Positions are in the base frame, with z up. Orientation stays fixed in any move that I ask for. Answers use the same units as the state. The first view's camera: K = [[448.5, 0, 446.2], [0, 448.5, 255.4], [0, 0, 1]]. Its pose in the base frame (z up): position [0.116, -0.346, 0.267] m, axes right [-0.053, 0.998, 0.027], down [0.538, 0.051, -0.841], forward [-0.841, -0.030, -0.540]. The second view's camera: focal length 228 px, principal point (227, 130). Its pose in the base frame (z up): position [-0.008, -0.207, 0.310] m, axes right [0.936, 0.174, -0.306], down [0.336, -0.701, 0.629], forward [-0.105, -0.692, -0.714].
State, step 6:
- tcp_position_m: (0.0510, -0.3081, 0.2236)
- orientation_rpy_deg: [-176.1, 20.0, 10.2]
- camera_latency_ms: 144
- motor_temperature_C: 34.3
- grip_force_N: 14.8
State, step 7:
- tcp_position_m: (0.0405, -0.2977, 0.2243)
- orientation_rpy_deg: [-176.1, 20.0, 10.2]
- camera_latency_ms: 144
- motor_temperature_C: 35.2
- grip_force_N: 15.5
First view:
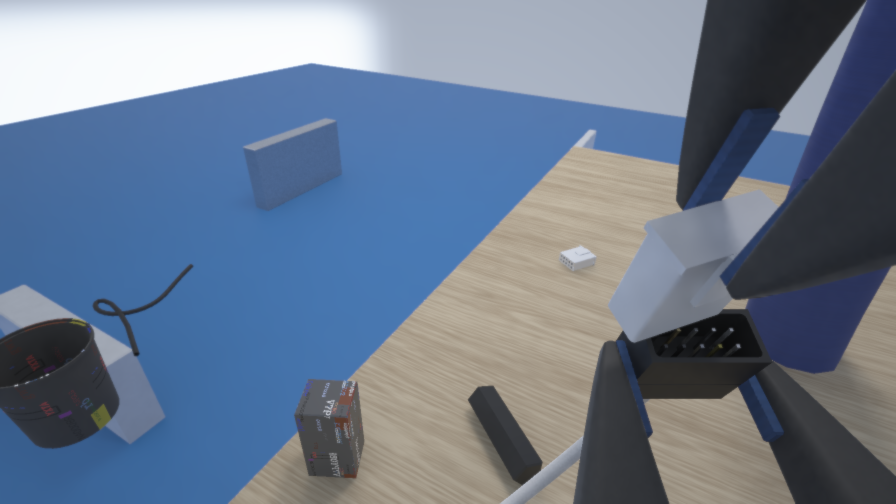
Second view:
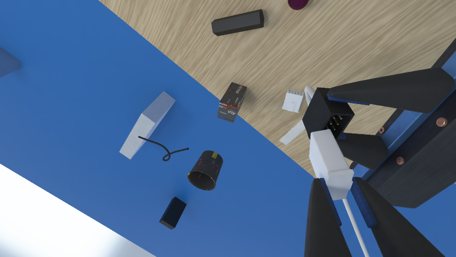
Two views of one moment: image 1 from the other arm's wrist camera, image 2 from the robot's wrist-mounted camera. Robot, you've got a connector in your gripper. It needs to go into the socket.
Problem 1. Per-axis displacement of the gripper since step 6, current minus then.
(-0.0105, 0.0104, 0.0007)

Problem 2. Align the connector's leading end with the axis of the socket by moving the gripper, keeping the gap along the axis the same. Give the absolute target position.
(0.0450, -0.2887, 0.2227)
